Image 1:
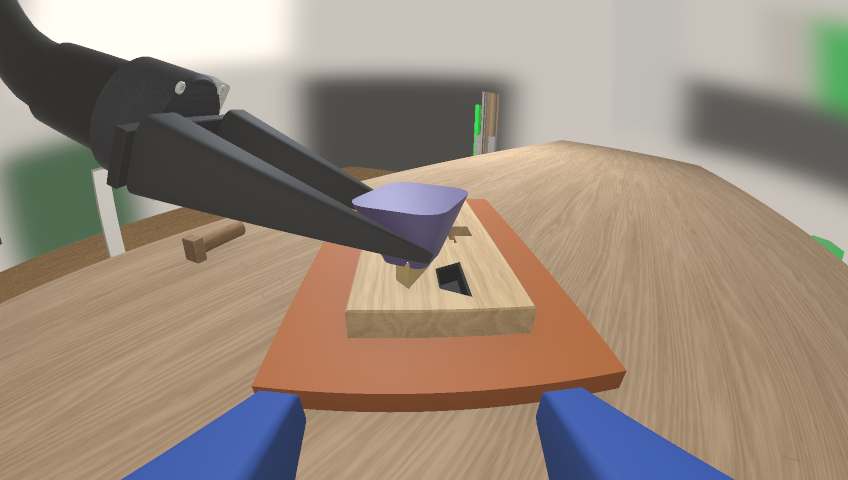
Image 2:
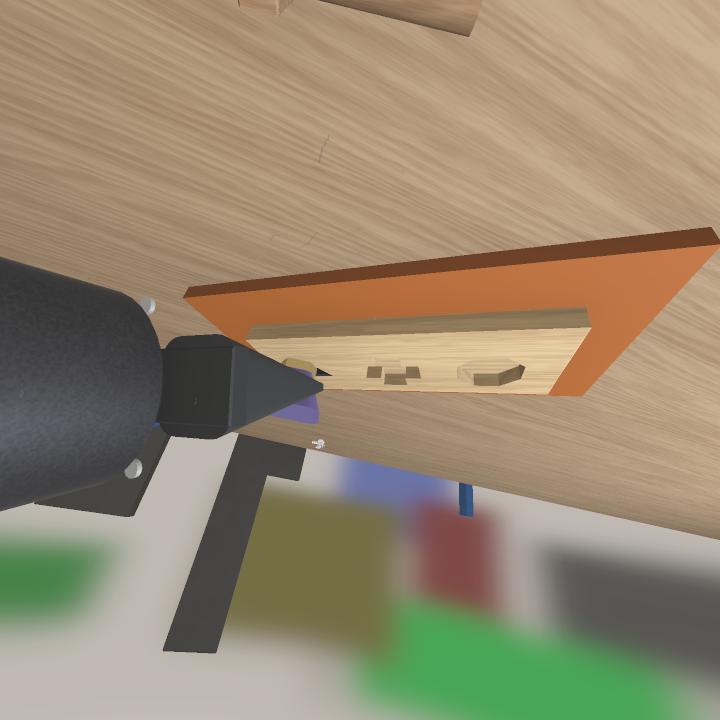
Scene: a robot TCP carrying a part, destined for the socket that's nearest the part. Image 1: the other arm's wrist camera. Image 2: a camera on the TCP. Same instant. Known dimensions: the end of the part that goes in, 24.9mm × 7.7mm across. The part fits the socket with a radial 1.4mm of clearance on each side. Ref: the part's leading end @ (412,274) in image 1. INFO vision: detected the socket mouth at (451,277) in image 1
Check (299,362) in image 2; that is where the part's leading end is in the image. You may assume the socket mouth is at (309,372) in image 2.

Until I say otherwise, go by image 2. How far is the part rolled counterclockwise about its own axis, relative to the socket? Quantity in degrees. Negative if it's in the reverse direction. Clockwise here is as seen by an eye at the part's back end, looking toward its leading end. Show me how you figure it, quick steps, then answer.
Across its leading end, its midline runs from (283,358) to (316,365)
Matched to the socket, that would run from (285,362) to (314,362)
So it's rolled about 26° clockwise
=> -26

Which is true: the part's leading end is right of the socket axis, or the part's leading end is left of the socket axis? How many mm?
left, 8.5 mm

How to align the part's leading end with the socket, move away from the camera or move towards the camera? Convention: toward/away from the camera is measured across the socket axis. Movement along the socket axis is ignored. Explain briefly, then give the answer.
Image 2: leading end at (299,362), socket at (309,372)
Image 1: leading end at (412,274), socket at (451,277)
Let g be the gap along the axis, d the offset away from image 2's camera, and s the offset to the right in image 2
s ≈ -8.5 mm
In image 2 it looks -4.9 mm out along the axis: 0.91 g + 0.41 d + 0.01 s = -4.9
In image 1 it looks -17.0 mm across the axis (right is positive): 0.92 d + 0.39 s = -17.0
Solving: g = 1.4 mm, d = -14.9 mm
=> away
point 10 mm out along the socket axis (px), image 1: (452,257)
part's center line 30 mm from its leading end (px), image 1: (412,208)
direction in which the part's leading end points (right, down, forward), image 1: [-0.02, 0.93, 0.38]
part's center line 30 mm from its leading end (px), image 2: (287,403)
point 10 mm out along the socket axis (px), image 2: (306,384)
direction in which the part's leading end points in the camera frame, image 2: [0.17, -0.87, 0.47]
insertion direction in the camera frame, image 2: [0.15, -0.87, 0.47]
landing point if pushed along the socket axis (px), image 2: (300,360)
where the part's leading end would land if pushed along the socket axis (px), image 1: (412,277)

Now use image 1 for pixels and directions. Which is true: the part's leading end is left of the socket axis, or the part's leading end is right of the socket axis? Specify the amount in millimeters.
left, 17.1 mm

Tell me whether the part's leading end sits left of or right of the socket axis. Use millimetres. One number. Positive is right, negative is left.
-17.1
